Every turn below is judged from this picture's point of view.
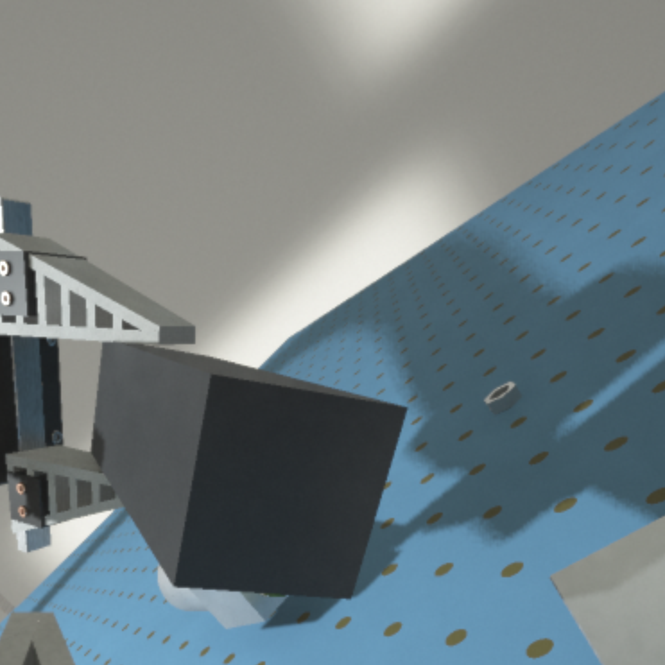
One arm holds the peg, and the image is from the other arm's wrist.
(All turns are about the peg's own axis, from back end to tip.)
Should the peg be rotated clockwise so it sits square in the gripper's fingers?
no

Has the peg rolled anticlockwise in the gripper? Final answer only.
no
